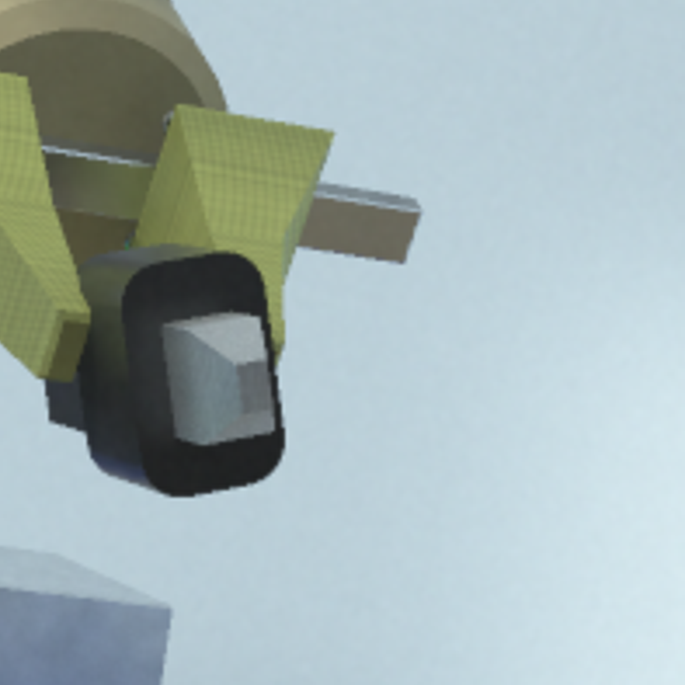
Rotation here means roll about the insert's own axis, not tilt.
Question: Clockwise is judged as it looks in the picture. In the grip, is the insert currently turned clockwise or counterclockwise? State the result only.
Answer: counterclockwise
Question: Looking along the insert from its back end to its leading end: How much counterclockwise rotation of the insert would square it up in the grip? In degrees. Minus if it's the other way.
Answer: 18
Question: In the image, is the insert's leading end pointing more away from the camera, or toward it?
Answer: toward
